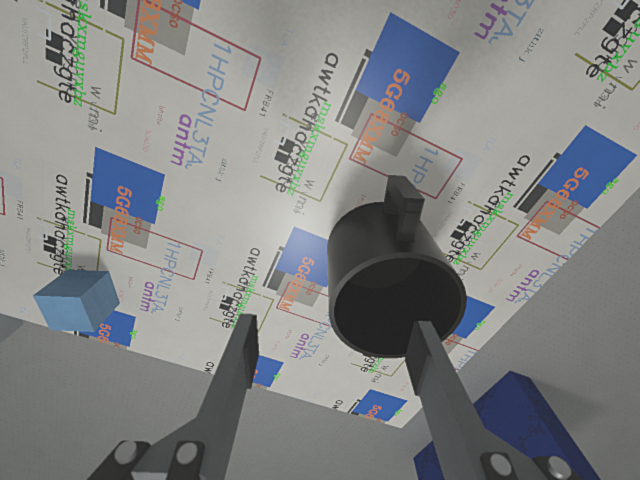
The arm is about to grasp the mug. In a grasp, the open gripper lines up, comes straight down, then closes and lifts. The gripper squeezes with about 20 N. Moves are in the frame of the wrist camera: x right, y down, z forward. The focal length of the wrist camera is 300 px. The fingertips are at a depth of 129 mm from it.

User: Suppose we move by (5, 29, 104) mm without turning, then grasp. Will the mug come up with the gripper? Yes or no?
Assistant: No
